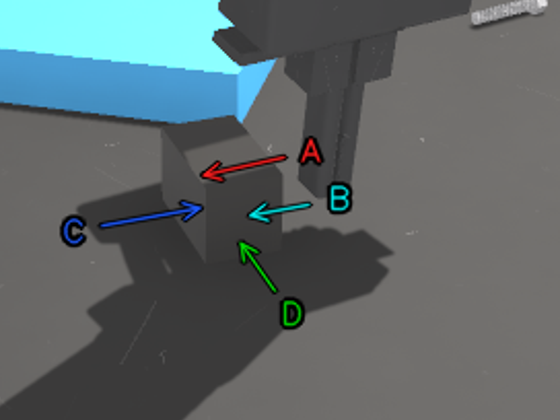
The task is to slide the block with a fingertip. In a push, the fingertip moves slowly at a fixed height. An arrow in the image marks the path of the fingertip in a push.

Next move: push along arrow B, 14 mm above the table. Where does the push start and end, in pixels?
From (309, 204) to (250, 215)

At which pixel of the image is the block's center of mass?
(220, 187)

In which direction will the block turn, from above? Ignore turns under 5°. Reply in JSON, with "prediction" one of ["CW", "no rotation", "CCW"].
{"prediction": "CW"}
